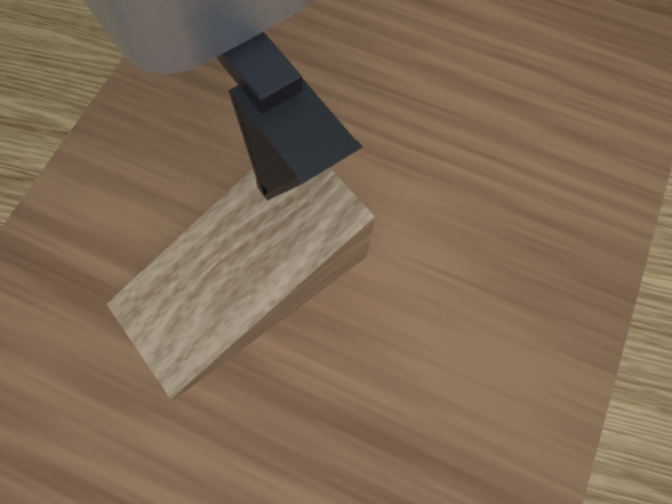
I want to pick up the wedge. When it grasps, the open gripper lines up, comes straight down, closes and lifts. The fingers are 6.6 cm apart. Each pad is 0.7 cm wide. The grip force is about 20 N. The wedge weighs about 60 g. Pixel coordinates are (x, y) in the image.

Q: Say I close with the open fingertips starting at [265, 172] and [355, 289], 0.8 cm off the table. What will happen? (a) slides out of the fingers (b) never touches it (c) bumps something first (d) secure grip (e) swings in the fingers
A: d
